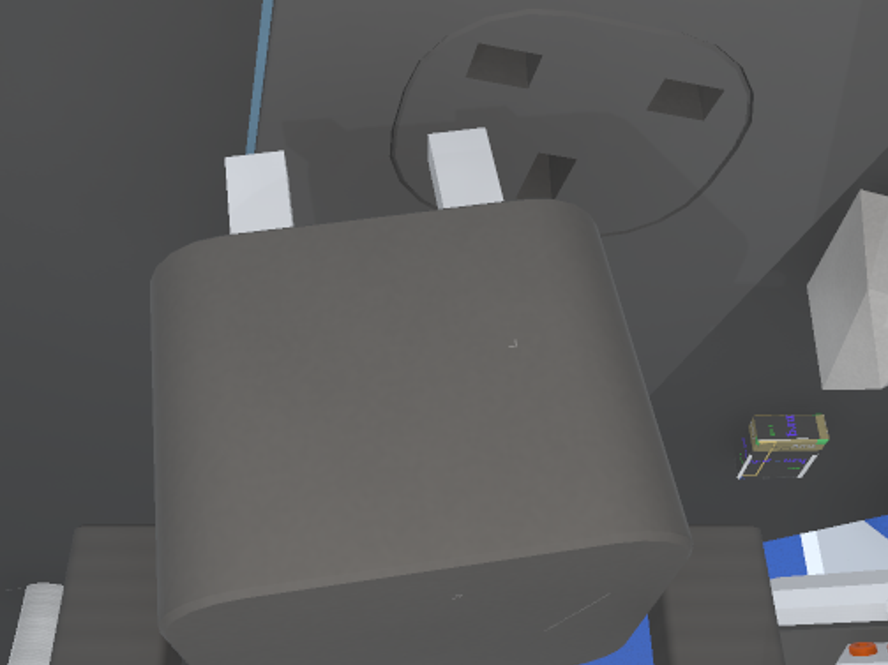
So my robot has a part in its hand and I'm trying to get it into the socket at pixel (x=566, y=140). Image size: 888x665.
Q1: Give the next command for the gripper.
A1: Tilt the part's tail end 9° left, pivoting on its tip. Roll it 13° clockwise, as seen from its tail end. Shift the part 24.8 mm right. Then slide it straight in.

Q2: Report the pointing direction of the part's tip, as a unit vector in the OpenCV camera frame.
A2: [-0.15, -0.87, 0.48]

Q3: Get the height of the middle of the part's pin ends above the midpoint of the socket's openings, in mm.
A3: 9.8

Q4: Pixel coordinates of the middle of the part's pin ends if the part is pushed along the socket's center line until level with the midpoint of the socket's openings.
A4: x=364, y=144

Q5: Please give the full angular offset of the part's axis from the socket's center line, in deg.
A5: 9
